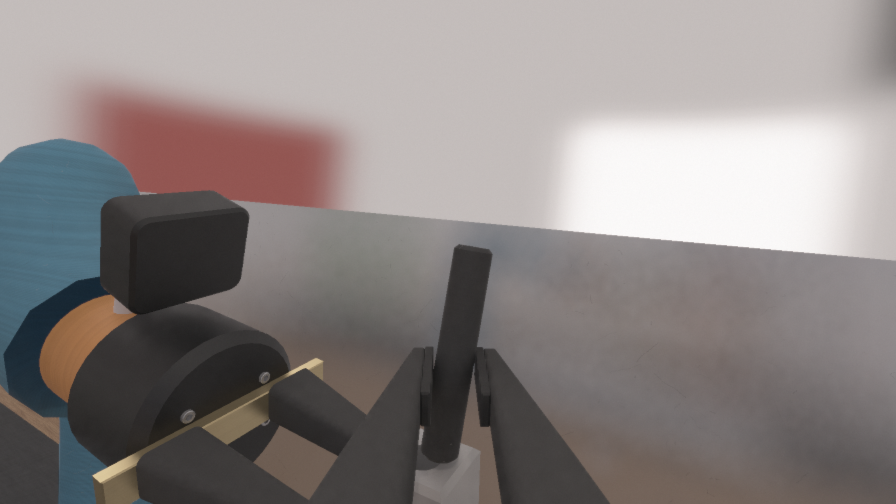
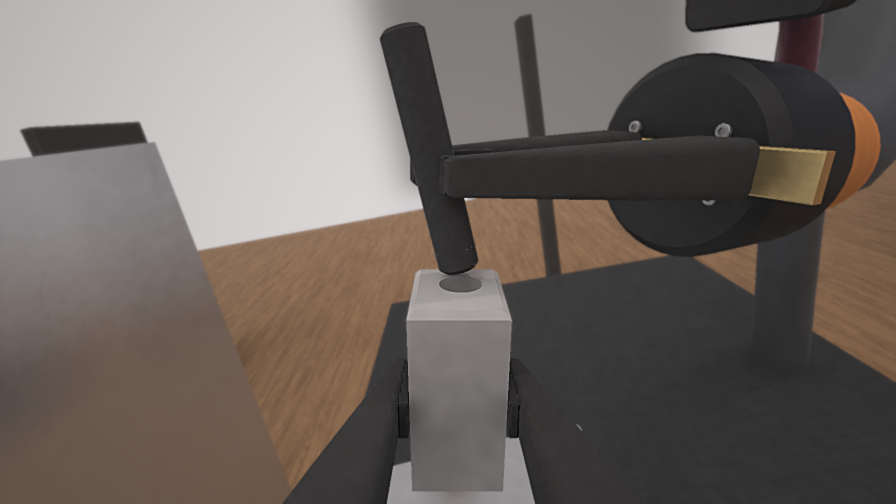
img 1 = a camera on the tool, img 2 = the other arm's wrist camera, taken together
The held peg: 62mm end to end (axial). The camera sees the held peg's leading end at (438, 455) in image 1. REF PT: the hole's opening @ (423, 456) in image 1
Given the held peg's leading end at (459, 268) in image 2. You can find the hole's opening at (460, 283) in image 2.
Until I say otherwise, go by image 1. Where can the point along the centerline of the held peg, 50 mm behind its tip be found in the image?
(467, 288)

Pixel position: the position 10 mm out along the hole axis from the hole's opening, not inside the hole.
(423, 427)

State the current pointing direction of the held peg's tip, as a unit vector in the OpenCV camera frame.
[-0.16, 0.99, 0.04]

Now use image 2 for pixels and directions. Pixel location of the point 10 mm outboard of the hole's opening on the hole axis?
(461, 248)

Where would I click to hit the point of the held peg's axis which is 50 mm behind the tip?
(413, 81)

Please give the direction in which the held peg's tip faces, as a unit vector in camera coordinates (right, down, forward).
[0.23, 0.94, 0.26]

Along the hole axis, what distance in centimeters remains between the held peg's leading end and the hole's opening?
0.24 cm

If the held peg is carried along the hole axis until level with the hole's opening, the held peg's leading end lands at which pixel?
(459, 276)

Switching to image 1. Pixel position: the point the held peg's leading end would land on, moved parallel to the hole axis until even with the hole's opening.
(438, 462)

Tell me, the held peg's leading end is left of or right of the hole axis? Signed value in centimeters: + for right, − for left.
0.45

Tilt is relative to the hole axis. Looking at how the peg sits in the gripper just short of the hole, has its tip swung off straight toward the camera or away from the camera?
Its tip has swung 10° toward the camera.

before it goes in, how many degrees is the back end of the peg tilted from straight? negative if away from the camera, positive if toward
-10°

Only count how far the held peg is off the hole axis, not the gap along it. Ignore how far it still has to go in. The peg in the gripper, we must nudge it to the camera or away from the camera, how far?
Away from the camera, 2.5 mm.

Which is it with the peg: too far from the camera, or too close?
Too close to the camera, 2.5 mm.

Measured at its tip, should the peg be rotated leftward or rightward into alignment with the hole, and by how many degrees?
Rightward, 9°

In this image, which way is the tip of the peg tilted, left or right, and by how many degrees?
Left, 9 degrees
